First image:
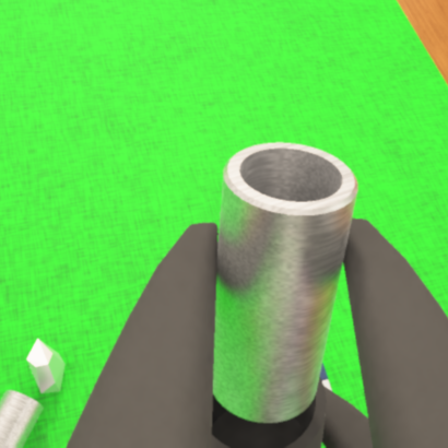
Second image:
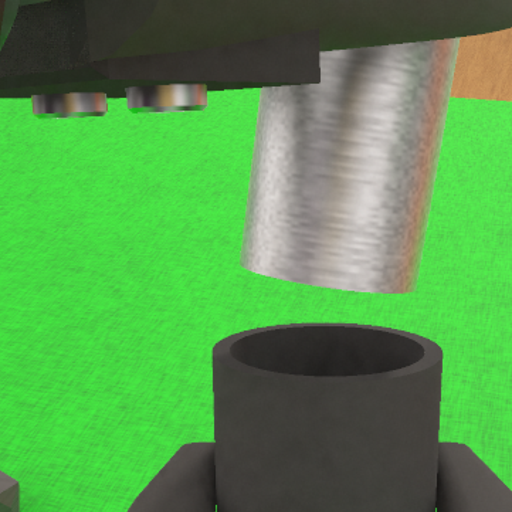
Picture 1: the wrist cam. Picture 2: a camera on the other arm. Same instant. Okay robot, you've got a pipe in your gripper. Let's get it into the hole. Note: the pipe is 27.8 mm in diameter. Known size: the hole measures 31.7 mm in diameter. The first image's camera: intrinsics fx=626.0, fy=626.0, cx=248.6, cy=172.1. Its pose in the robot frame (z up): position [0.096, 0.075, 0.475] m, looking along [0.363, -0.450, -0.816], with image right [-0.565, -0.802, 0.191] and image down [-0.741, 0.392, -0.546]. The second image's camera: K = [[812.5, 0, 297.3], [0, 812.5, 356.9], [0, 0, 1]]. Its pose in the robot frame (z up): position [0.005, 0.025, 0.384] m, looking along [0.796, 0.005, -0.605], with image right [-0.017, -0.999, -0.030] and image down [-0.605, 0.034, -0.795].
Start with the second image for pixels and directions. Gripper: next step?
Tilt the pipe's rear end 8 degrees to the left and 3 degrees toward the viewer, pivoting on its leading end. Shift the pipe 3 mm away from the viewer. Then guide it straight in.
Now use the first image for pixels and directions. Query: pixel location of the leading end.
x=262, y=376
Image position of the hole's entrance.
x=256, y=396
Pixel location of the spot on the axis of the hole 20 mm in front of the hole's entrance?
x=257, y=350
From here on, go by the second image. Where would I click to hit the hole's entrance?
x=326, y=348
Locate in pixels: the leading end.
x=327, y=275
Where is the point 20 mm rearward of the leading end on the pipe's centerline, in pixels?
x=347, y=143
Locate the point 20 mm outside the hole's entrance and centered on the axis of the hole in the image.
x=328, y=224
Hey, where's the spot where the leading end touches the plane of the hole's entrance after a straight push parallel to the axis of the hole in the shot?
x=326, y=352
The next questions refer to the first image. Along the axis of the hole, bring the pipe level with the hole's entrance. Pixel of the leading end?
x=262, y=404
